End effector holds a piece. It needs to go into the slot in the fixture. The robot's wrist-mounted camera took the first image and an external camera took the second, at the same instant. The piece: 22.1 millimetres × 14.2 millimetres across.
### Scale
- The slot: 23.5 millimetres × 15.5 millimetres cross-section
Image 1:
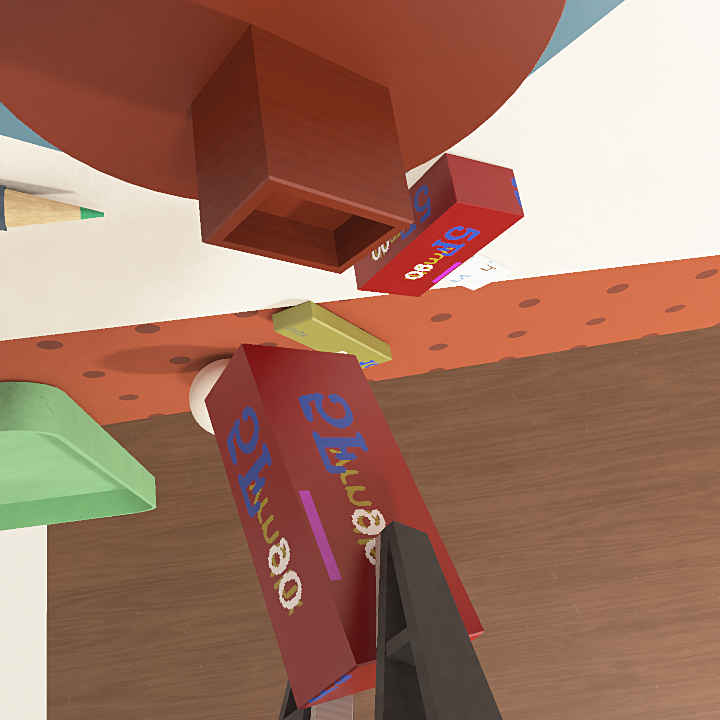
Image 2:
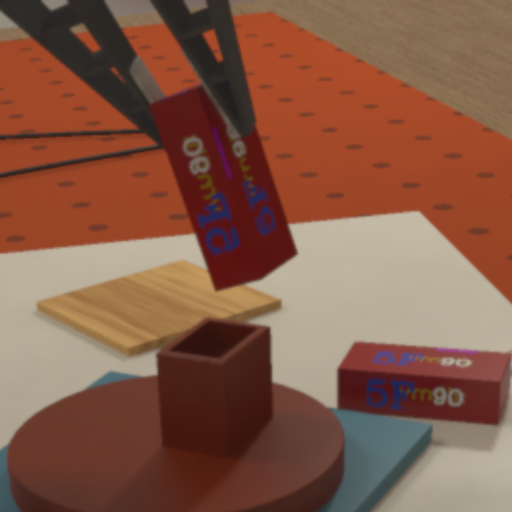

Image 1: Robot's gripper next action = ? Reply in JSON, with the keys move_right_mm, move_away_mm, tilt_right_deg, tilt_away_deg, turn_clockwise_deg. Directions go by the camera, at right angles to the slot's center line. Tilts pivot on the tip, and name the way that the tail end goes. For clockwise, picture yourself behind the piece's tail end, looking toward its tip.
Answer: {"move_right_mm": 7.6, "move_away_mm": -11.0, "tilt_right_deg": -13, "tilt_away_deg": 15, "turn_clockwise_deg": 1}
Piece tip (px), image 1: (281,375)
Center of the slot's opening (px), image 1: (310,233)
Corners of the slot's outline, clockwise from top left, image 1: (222,240), (274,190), (395,226), (338,267)
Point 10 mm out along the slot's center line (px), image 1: (317,289)
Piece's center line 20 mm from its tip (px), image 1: (320,478)
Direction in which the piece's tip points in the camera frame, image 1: [-0.36, -0.77, 0.53]
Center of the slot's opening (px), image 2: (214,339)
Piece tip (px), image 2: (257,273)
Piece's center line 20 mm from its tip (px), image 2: (231,198)
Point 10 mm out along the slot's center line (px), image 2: (212,303)
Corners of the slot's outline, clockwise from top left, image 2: (167,350), (208,320), (259,327), (219,358)
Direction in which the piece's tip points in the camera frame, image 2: [0.34, 0.89, 0.30]
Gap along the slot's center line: 19.8 mm
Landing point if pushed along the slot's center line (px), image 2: (259,345)
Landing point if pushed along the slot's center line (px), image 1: (269,269)
